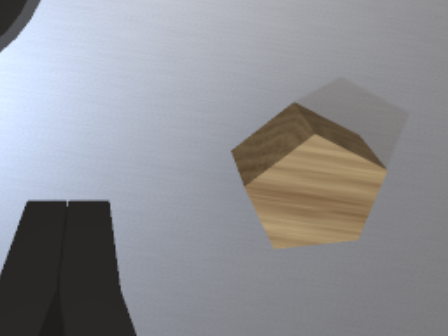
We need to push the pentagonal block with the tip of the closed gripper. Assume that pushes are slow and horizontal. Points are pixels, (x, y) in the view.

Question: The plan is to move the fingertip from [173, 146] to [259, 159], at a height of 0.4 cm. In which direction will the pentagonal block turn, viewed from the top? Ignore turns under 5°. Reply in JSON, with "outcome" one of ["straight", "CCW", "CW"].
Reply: {"outcome": "straight"}
